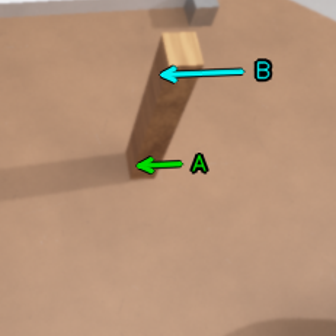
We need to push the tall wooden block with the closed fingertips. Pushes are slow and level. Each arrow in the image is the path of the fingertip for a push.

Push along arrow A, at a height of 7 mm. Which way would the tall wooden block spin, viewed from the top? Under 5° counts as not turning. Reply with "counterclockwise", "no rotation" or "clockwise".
clockwise
